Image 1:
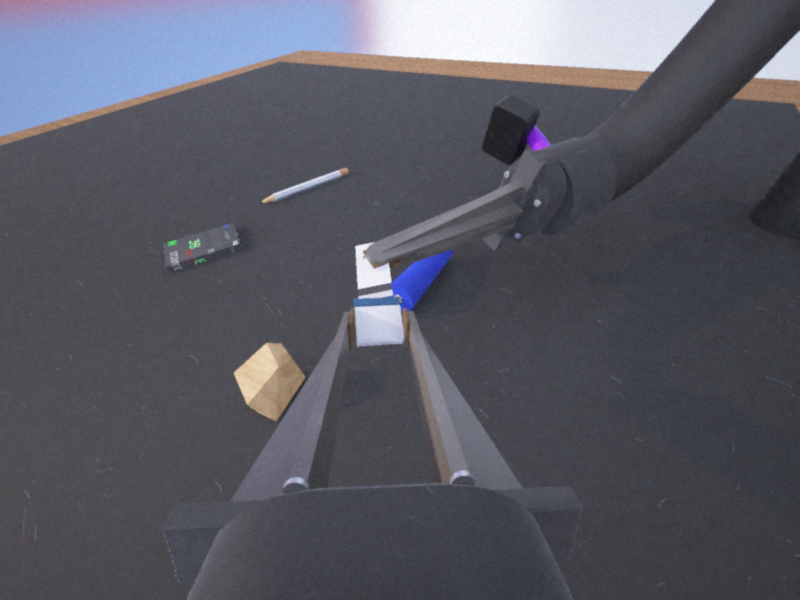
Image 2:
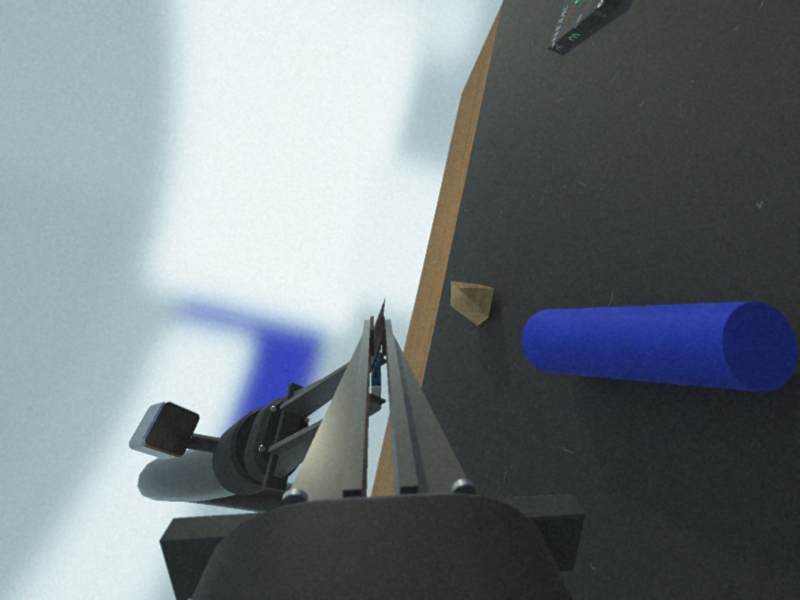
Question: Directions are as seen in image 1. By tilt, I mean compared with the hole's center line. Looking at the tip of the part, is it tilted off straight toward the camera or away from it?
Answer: Toward
